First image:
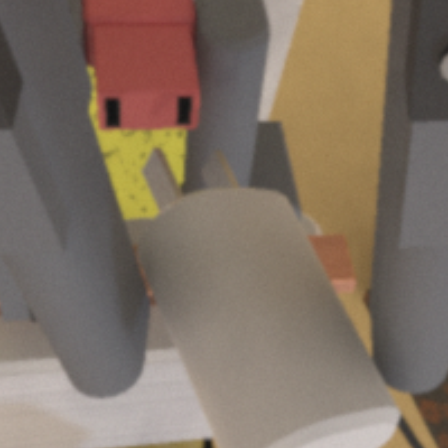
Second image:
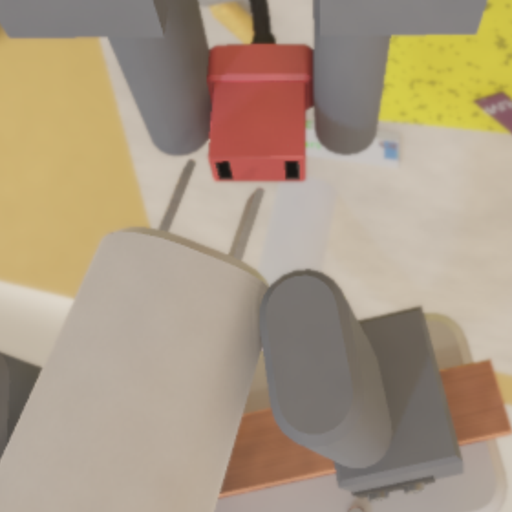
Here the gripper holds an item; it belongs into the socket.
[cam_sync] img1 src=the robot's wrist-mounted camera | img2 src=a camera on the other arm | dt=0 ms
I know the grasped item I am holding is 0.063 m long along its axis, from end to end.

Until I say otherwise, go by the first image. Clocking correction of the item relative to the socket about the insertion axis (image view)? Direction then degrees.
CCW 22 deg
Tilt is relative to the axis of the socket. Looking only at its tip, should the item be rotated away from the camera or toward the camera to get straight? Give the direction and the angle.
Away from the camera, 3°
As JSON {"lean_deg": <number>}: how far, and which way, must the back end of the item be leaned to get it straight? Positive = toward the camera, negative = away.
{"lean_deg": 3}
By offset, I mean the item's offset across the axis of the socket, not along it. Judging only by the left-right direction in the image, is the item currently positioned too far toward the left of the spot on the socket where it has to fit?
No
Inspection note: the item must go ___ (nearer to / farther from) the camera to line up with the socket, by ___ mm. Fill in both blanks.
Nearer to, 7.4 mm
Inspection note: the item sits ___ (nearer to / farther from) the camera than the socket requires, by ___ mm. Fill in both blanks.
Farther from, 7.4 mm
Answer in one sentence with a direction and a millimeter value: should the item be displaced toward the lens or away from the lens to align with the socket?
It should be displaced 7.4 mm toward the lens.
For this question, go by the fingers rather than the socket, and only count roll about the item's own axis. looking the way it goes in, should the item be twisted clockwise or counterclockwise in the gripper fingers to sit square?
counterclockwise
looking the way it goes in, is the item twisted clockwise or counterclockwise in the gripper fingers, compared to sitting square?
clockwise
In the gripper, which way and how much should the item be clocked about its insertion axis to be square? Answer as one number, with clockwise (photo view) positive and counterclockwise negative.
-33°
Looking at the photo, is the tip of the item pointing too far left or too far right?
It's pointing too far left.
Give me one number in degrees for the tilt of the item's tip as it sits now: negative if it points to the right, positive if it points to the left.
+15°
